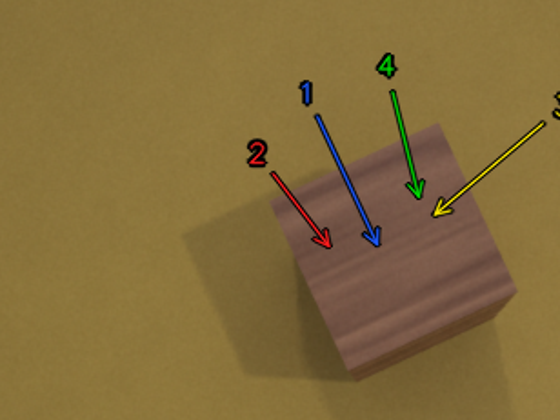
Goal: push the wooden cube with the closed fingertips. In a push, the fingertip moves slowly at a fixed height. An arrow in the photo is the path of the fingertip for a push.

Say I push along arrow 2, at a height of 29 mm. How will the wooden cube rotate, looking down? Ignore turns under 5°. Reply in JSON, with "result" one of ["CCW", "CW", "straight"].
{"result": "CCW"}
